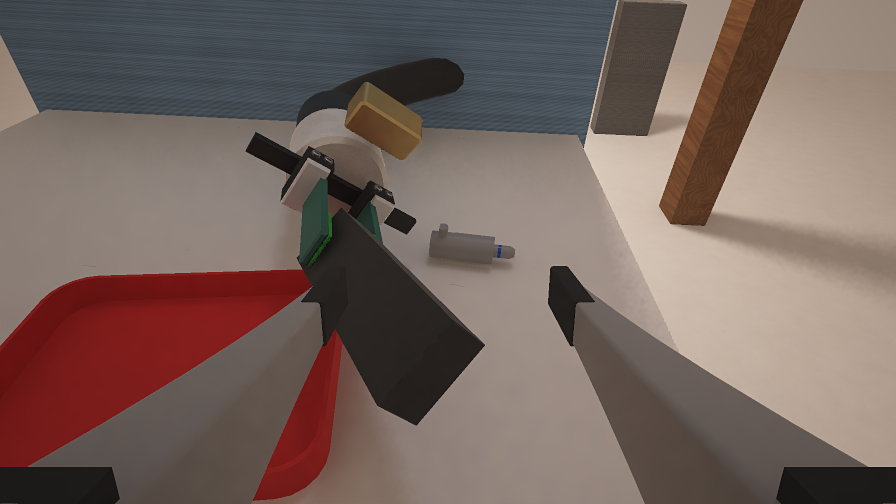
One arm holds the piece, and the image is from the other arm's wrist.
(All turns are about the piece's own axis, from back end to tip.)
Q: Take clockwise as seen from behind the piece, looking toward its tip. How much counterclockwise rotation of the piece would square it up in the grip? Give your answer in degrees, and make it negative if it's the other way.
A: -13
